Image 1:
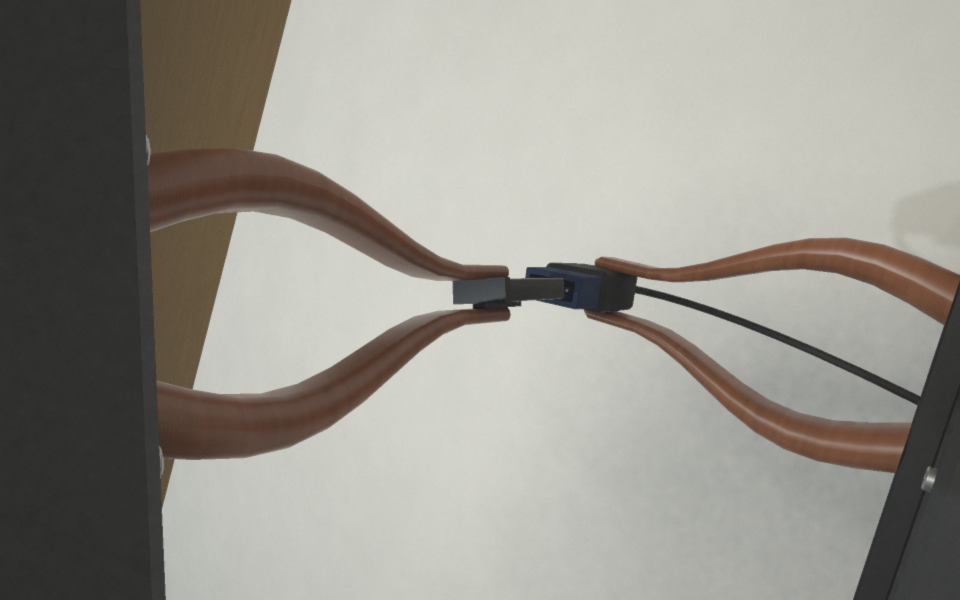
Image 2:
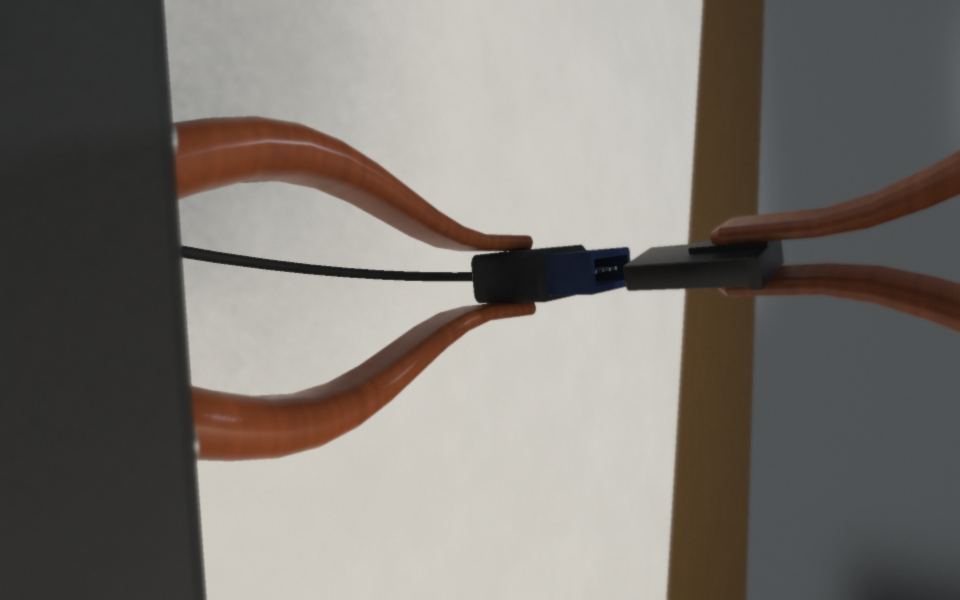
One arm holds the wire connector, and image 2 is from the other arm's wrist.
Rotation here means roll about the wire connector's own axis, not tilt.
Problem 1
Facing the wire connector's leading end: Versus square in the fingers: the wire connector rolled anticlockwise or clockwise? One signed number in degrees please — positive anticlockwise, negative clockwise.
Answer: 0
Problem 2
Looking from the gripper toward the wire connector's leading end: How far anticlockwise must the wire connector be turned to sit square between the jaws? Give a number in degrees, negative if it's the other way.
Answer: 0
